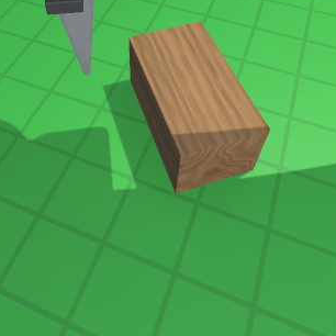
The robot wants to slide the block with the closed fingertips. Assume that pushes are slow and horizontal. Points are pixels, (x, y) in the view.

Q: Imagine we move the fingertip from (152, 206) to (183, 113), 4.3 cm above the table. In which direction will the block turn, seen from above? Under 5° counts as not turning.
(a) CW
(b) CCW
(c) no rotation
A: b
